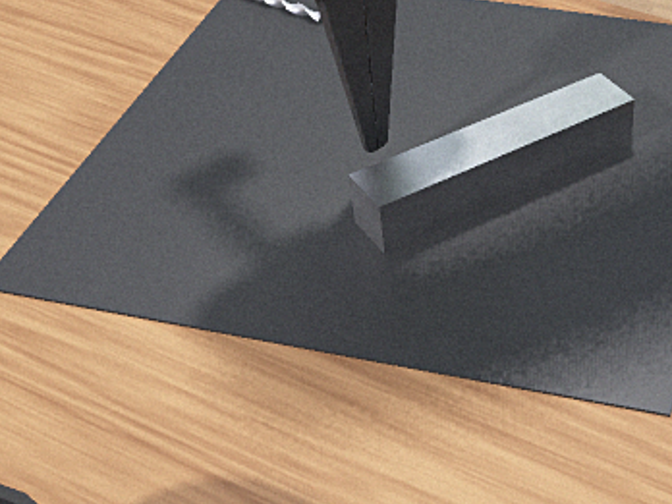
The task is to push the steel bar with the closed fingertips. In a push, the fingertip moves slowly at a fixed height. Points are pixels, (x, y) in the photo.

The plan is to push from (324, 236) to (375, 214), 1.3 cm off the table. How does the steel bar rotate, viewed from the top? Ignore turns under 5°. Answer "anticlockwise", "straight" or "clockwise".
straight
